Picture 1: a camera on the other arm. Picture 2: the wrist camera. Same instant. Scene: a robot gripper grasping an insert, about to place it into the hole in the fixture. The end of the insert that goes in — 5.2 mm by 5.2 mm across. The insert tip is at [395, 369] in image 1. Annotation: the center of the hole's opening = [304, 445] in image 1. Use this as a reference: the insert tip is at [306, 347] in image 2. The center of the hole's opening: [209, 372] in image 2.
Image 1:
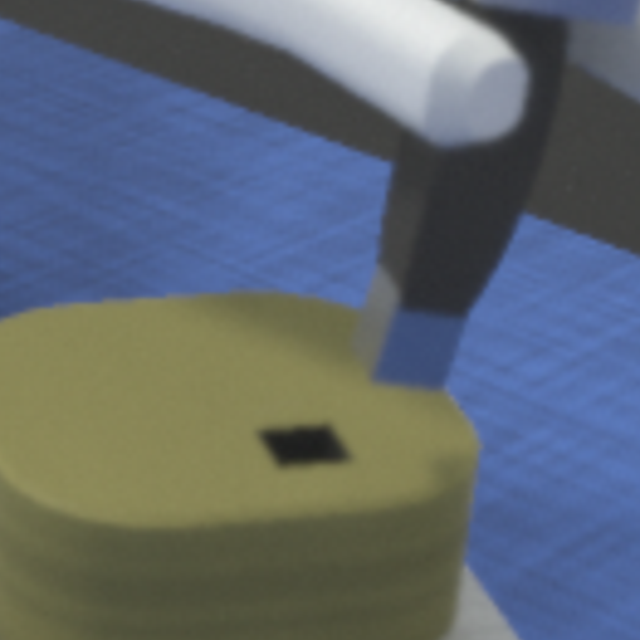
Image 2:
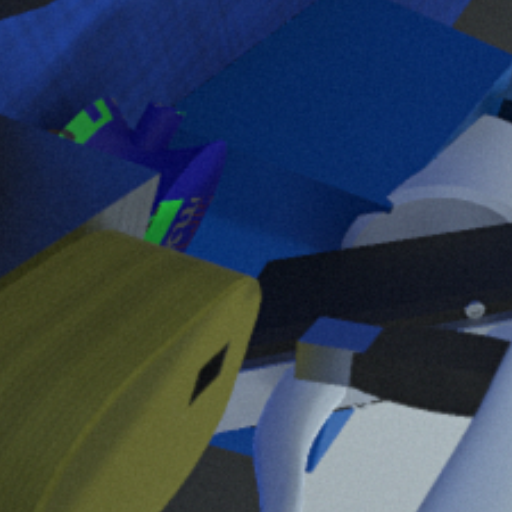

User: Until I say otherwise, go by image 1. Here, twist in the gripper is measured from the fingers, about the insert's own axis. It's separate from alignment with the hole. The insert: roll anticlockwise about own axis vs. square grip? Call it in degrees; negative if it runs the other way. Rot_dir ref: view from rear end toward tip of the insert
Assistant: -20.5
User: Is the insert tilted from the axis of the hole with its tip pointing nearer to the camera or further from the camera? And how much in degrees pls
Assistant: Nearer, 2.4°
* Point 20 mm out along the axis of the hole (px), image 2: [396, 430]
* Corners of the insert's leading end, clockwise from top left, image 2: [319, 316], [315, 352], [293, 378], [296, 341]
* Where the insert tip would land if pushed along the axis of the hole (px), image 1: [384, 461]
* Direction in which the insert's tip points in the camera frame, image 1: [-0.19, 0.85, 0.49]
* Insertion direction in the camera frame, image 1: [0.00, 0.87, 0.50]
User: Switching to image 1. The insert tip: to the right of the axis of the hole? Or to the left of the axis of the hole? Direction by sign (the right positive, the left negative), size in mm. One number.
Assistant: 5.7
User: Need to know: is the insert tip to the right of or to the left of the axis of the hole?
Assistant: Right
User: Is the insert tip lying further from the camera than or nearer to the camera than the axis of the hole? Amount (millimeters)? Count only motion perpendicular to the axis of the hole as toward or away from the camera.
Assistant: Nearer, 1.2 mm
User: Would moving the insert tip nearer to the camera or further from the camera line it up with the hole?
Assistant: Further
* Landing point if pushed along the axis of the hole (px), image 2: [237, 324]
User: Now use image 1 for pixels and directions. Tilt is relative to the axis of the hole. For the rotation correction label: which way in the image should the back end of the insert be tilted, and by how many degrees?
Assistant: Left, 10.7°
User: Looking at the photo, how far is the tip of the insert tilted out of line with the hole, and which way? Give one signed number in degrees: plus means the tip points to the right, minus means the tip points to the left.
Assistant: -10.7°
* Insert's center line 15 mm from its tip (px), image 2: [446, 370]
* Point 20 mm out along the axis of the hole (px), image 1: [330, 186]
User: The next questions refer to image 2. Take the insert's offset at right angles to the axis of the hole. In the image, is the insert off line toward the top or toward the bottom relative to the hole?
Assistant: Toward the top
